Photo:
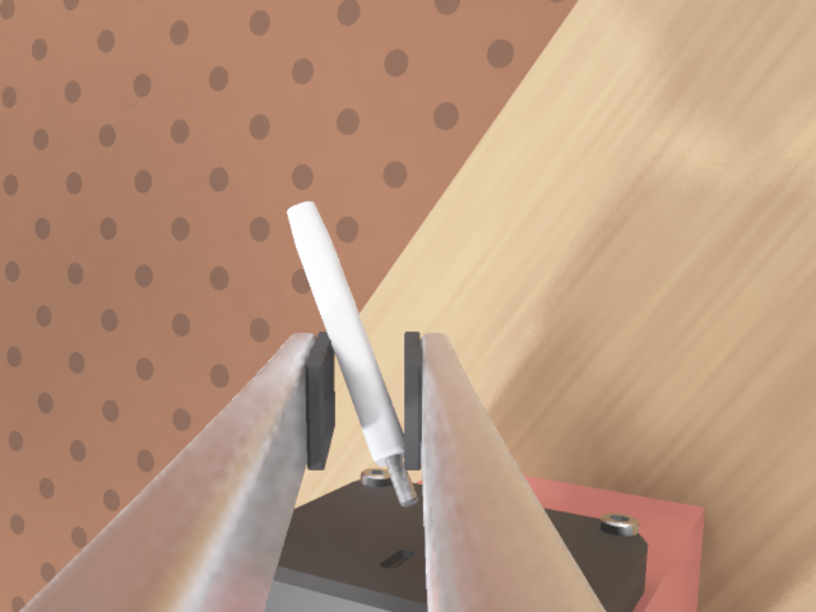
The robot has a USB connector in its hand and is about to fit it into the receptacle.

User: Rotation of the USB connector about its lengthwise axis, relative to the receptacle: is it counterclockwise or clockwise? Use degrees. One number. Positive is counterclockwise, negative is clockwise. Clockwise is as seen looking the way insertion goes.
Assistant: 27
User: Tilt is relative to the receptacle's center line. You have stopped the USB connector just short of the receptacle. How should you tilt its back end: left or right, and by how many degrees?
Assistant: Right, 24°
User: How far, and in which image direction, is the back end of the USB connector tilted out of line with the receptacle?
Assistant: 24° to the left
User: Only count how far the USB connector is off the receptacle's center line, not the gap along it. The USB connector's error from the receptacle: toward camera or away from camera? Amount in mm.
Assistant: Toward camera, 4 mm.
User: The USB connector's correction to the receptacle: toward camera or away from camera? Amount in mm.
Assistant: Away from camera, 4 mm.
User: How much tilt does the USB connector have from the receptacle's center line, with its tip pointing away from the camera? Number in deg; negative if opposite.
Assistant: -22
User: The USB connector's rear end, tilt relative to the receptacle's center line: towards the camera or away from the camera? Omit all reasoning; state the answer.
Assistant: away
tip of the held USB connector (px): [410, 503]
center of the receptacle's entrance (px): [397, 558]
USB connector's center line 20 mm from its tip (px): [363, 377]
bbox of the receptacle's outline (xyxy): [379, 549, 414, 568]
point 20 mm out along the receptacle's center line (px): [404, 428]
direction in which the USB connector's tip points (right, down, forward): [0.35, 0.90, -0.26]
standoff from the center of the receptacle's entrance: 10 mm
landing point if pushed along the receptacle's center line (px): [406, 568]
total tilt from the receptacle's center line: 32°
